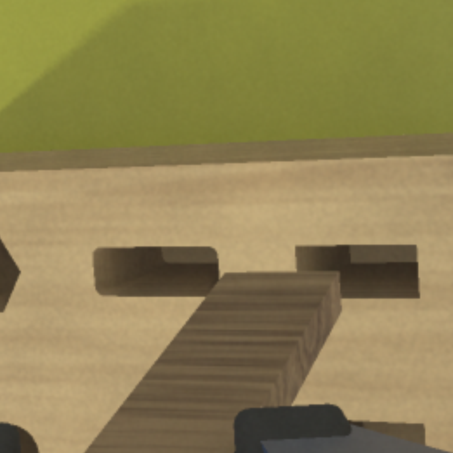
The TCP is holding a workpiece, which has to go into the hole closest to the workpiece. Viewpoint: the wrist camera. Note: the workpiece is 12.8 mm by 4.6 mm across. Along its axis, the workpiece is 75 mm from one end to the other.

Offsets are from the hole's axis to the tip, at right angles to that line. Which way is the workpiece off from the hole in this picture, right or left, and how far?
Left, 5 mm

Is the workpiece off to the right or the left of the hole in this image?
The left

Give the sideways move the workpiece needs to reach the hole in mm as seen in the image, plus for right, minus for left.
+5 mm

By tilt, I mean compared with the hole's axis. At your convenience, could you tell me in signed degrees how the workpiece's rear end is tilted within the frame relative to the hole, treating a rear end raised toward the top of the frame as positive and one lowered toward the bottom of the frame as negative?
-6°

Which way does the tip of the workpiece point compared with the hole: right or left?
Left

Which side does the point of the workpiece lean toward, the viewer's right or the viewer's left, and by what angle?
The viewer's left, 6°
